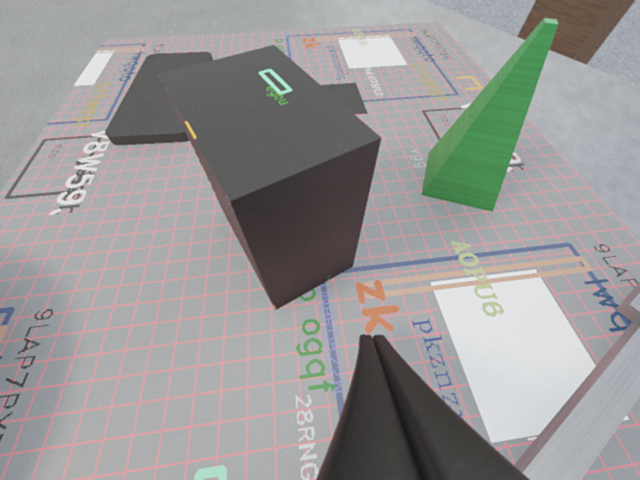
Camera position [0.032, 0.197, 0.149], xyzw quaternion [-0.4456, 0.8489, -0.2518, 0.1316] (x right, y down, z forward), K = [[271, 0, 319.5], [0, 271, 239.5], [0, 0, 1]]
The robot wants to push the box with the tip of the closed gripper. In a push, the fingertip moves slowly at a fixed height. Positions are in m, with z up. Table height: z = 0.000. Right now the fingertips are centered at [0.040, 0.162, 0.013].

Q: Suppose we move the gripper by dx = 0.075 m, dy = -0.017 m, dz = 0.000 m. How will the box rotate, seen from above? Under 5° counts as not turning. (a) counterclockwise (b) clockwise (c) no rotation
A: a
